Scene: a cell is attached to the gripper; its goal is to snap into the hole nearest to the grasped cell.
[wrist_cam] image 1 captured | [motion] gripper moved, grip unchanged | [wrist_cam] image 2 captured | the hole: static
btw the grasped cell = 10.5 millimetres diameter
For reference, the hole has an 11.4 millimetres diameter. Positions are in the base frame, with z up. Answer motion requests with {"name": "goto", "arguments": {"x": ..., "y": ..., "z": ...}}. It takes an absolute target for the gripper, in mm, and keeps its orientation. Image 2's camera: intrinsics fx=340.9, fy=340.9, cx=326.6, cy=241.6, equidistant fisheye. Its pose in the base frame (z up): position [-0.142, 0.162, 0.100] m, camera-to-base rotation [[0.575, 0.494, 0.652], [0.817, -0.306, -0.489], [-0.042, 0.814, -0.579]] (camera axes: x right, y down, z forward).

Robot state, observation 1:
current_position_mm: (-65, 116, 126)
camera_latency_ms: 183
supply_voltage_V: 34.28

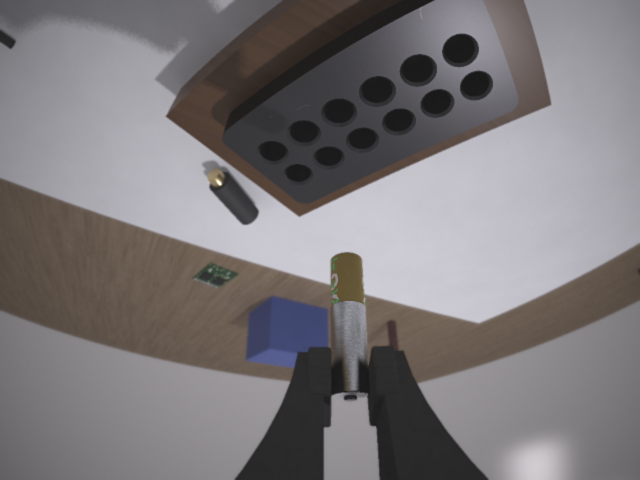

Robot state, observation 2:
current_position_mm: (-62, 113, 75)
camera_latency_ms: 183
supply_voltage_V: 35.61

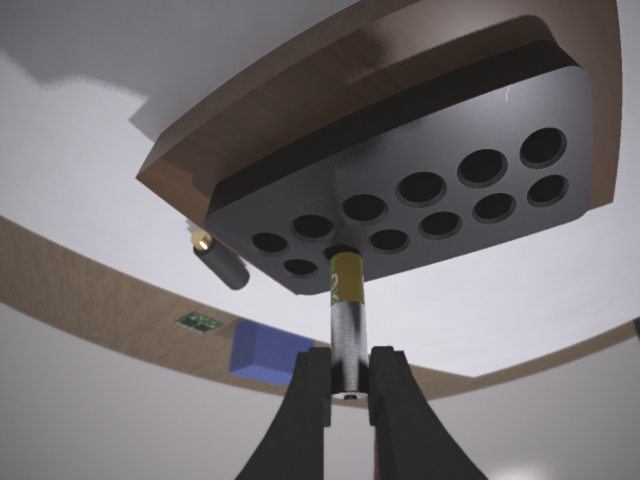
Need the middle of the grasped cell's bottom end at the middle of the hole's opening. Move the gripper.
{"name": "goto", "arguments": {"x": -63, "y": 112, "z": 74}}
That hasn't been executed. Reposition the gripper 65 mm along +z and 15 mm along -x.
{"name": "goto", "arguments": {"x": -77, "y": 113, "z": 140}}
